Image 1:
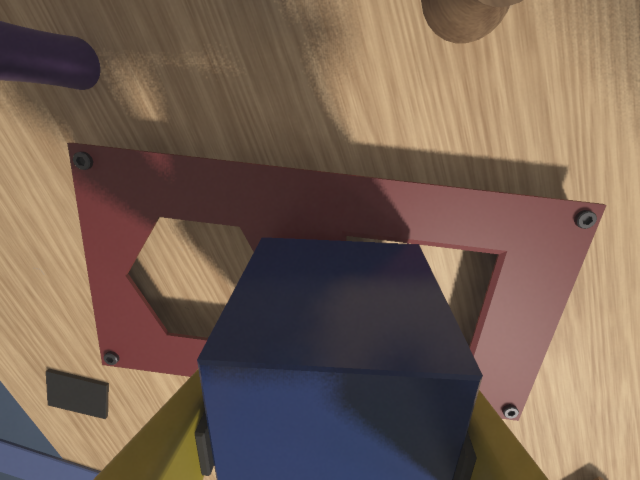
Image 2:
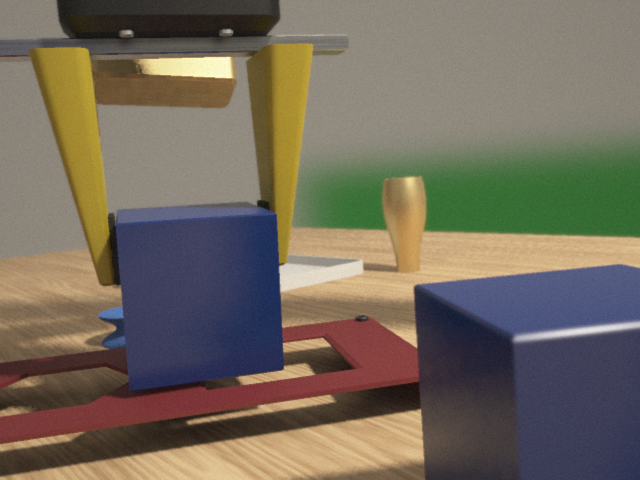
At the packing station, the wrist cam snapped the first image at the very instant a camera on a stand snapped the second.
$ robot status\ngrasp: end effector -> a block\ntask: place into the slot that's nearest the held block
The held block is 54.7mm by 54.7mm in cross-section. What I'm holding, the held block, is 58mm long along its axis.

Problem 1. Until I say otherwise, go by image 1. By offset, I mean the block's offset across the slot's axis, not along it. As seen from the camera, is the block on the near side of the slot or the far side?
near
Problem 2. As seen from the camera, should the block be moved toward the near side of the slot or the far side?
far
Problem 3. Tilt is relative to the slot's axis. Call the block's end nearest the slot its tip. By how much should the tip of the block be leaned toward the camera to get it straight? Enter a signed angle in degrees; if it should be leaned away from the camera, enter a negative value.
-4°
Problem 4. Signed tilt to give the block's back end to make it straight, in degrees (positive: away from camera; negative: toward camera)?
-4°
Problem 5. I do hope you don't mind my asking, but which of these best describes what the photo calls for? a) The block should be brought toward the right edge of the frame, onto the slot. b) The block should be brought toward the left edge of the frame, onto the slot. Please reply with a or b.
a
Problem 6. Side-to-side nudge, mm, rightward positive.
27.1 mm
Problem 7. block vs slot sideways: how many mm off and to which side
27.1 mm, left
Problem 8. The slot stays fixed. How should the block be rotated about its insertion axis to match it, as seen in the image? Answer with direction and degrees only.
clockwise 4 degrees
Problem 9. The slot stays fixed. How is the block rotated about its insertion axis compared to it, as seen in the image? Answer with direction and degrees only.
counterclockwise 4 degrees
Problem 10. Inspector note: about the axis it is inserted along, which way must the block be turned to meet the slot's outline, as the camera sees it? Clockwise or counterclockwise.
clockwise
